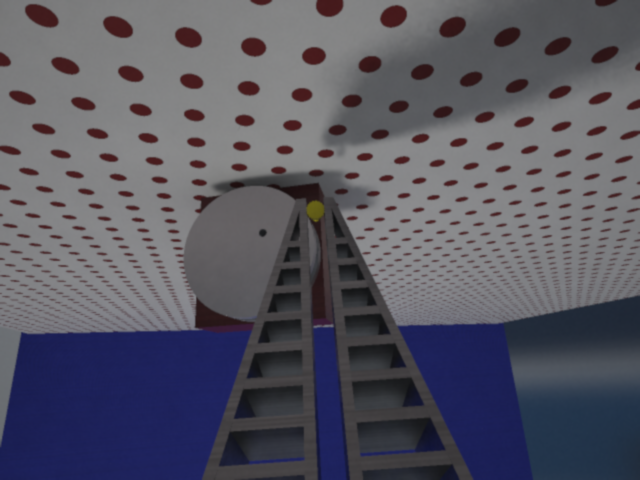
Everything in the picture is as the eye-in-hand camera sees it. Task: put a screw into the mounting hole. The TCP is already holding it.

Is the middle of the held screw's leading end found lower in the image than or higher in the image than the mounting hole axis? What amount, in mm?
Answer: 0.6 mm higher
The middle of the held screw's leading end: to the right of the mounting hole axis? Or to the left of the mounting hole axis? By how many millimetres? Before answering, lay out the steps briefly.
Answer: Tip at [316, 218], mounting hole at [262, 232]
Gap along the axis ≈ 13.0 mm
Pushed straight in, it lands at [321, 228]
Its miss has a component of 58.7 px to the right
Scale that way ≈ 2.08 px/mm
Offset = 58.7 / 2.08 = 28.2 mm
Answer: 28.2 mm right
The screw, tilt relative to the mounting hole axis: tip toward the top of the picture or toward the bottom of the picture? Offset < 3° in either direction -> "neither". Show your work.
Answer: Tip at [316, 218]
10 mm back along its center line: [315, 213]
If it were straight, that would be at [311, 209]
The difference has a component of 4.5 px toward the bottom of the picture
At about 2.28 px/mm, that's 4.5 / 2.28 = 2.0 mm
Its tail end leans asin(2.0 / 10) = 12° that way, so its tip points toward the top of the picture
Answer: Up
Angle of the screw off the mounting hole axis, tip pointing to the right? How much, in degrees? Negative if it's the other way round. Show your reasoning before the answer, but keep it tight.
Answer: Tip at [316, 218]
10 mm back along its center line: [315, 213]
If it were straight, that would be at [311, 209]
The difference has a component of 4.3 px to the right
At about 2.41 px/mm, that's 4.3 / 2.41 = 1.8 mm
Its tail end leans asin(1.8 / 10) = 10° that way, so its tip points to the left
Answer: -10
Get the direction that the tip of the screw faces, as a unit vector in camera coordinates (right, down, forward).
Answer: [0.00, 0.12, 0.99]
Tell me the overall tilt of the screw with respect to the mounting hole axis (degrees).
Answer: 15
